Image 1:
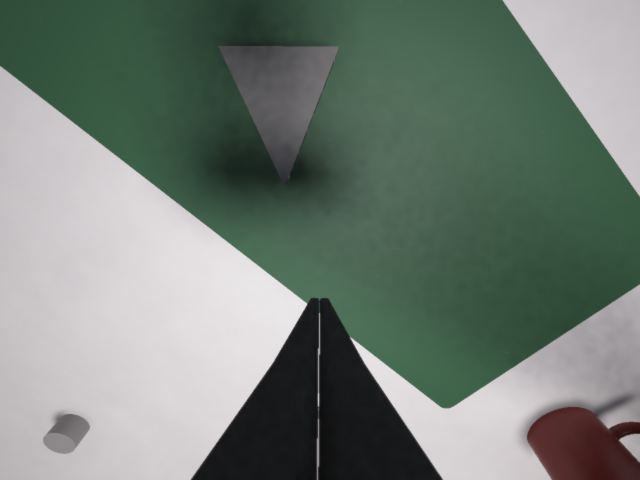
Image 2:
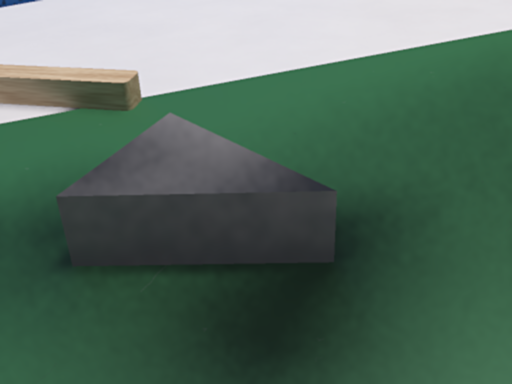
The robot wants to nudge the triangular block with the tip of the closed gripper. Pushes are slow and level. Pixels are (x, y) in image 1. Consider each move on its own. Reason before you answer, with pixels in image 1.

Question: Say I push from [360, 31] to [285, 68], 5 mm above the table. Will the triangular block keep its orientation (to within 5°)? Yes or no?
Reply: Center of mass: [283, 99]
Looking along the push, its line passes 17 mm right of the center of mass.
The fingertip meets that side 67° from head-on, so it slides along it, and the force ends up near the center of mass.
Answer: Yes

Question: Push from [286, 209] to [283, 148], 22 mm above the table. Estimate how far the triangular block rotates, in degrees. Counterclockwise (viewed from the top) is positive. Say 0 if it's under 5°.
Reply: Center of mass: [283, 99]
The line of the push goes through the center of mass.
That leaves almost no lever to turn it.
Answer: 0

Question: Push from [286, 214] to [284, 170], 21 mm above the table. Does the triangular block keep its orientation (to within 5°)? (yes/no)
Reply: Center of mass: [283, 99]
The line of the push goes through the center of mass.
That leaves almost no lever to turn it.
Answer: yes
